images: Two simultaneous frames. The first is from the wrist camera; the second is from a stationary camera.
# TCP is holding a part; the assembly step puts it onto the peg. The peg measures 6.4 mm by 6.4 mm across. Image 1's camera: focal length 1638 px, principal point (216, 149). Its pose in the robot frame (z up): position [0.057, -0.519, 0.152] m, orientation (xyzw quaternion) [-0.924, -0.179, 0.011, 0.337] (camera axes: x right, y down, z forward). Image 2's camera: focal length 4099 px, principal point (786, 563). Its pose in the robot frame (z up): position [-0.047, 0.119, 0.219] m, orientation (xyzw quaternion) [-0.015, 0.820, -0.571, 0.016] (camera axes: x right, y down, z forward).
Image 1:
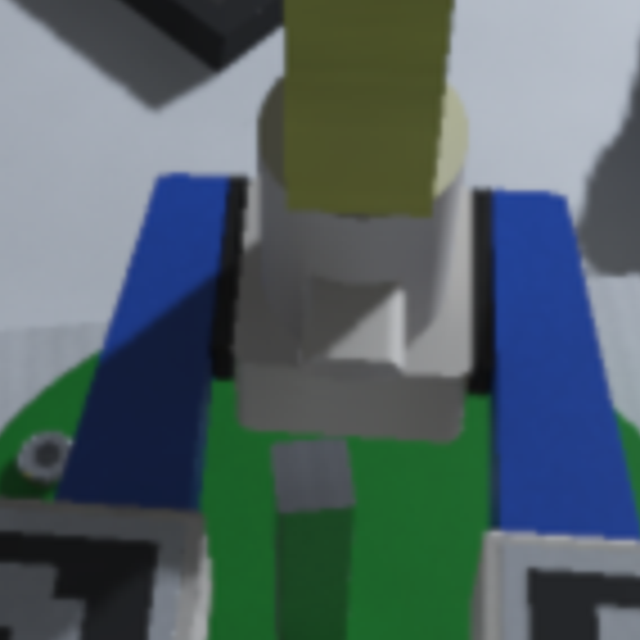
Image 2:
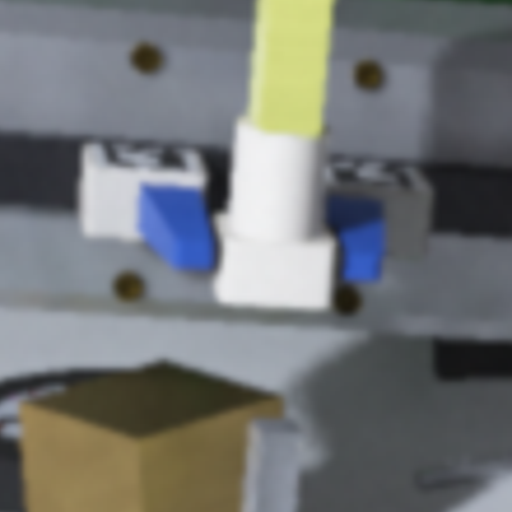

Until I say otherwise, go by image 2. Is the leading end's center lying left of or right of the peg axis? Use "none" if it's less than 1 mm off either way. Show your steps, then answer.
Leading end at (269, 292), peg at (276, 425)
Gap along the axis ≈ 20.2 mm
Pushed straight on, it lands at (258, 425)
Its miss has a component of 18.4 px left
Scale that way ≈ 6.86 px/mm
Offset = 18.4 / 6.86 = 2.7 mm
=> Left
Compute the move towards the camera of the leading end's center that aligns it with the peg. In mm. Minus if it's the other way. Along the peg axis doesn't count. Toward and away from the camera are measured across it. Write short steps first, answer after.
Image 2: leading end at (269, 292), peg at (276, 425)
Image 1: leading end at (352, 341), peg at (312, 474)
Let g be the gap along the axis, d the offset away from image 2's camera, and s the offset to the right in image 2
s ≈ -2.7 mm
In image 2 it looks 19.1 mm out along the axis: 0.96 g + 0.28 d = 19.1
In image 1 it looks 9.7 mm out along the axis: 0.46 g - 0.88 d + 0.14 s = 9.7
Solving: g = 20.2 mm, d = -0.9 mm
=> -0.9
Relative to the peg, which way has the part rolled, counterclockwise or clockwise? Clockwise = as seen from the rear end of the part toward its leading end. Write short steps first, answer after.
Across its leading end, its midline runs from (214, 289) to (324, 296)
Matched to the peg, that would run from (215, 291) to (322, 294)
So it's rolled about 10° clockwise
=> Clockwise
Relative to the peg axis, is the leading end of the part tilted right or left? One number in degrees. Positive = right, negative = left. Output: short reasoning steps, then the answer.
Leading end at (269, 292)
30 mm back along its center line: (287, 90)
If it were straight, that would be at (287, 90)
The difference has a component of 0.0 px left
At about 7.04 px/mm, that's 0.0 / 7.04 = 0.0 mm
Its rear end leans asin(0.0 / 30) = 0° that way
=> 0
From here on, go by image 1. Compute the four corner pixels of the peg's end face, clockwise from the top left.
(270, 443), (345, 436), (355, 506), (278, 513)
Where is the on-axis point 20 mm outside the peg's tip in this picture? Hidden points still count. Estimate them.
(314, 347)
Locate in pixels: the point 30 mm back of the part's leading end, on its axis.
(365, 73)
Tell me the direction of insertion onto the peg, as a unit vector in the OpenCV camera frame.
[0.04, 0.62, 0.78]
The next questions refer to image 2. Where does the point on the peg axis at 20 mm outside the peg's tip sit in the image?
(288, 294)
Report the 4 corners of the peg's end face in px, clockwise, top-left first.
(249, 419), (291, 419), (303, 432), (261, 431)
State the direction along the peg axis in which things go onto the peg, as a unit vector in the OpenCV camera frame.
[-0.12, 0.95, 0.29]
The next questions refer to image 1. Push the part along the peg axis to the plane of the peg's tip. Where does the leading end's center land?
(346, 469)
